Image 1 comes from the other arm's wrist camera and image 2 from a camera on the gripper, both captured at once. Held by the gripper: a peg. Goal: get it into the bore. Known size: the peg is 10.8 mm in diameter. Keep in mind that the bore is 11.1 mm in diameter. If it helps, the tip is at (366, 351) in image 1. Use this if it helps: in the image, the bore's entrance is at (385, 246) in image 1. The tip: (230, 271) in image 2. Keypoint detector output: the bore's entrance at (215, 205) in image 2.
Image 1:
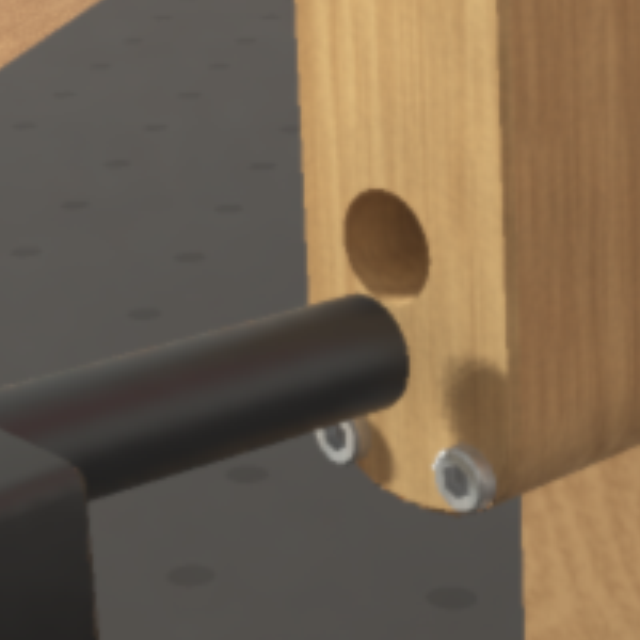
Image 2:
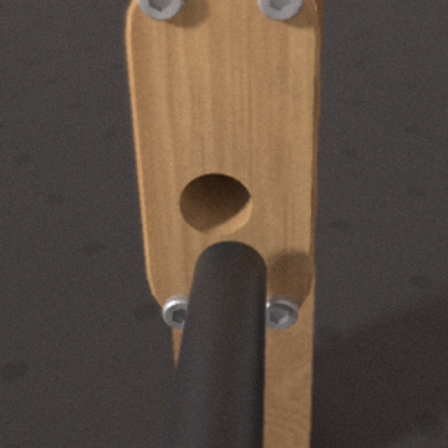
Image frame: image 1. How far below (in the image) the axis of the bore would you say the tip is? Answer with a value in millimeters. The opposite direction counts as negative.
8.5
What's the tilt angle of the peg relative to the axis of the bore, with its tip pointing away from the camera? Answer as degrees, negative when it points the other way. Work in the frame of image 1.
1
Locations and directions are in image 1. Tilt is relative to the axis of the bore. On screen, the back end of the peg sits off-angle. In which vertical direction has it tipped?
Up
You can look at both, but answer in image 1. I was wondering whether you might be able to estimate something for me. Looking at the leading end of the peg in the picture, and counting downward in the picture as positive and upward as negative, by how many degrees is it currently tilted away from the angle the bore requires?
+2°
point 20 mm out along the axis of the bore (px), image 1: (222, 297)
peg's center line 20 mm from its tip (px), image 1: (198, 400)
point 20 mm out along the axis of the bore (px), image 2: (203, 293)
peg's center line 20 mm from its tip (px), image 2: (220, 370)
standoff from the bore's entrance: 5.2 mm
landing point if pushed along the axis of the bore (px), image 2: (232, 250)
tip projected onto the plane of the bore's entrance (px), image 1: (407, 337)
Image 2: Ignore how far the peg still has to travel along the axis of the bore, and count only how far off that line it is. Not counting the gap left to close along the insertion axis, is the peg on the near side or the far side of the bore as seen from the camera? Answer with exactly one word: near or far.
far
